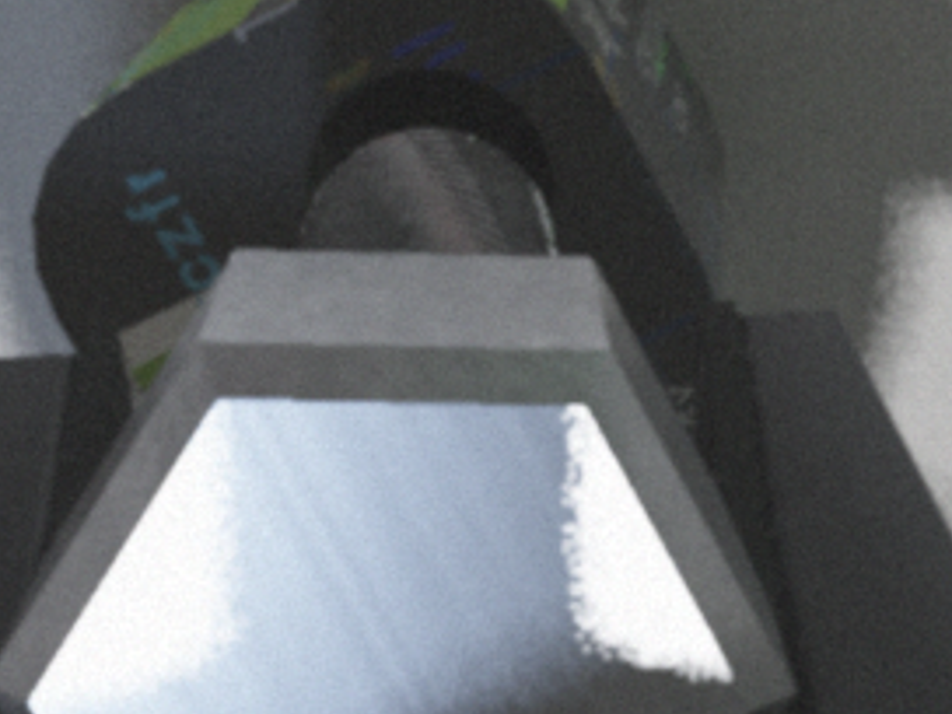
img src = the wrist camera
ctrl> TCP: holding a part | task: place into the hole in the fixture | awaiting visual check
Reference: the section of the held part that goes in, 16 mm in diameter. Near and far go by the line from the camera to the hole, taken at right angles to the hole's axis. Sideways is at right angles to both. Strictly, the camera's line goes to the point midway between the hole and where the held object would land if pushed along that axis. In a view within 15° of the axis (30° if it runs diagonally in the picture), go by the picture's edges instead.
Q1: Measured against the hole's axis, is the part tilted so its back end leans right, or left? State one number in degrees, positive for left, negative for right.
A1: -4
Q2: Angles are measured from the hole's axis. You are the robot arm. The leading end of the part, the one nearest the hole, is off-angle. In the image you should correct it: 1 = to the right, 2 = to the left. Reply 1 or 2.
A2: 1
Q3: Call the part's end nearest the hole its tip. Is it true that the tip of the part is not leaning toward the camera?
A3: Yes
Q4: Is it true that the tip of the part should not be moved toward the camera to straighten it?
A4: No
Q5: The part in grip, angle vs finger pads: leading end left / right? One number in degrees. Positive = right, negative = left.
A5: 0
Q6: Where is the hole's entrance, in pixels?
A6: [429, 191]
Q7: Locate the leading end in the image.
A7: [428, 248]
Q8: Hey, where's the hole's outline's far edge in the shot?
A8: [386, 302]
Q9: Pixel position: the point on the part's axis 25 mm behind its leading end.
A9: [420, 358]
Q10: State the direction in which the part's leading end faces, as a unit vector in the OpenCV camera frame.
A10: [-0.06, -0.11, 0.99]
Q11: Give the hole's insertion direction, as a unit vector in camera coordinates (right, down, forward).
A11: [0.05, -0.21, 0.98]
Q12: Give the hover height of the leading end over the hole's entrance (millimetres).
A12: 9.9
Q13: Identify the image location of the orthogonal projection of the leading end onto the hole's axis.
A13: [409, 239]
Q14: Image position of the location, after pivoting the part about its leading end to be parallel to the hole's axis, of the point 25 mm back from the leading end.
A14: [370, 403]
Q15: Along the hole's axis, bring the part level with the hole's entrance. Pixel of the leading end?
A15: [446, 199]
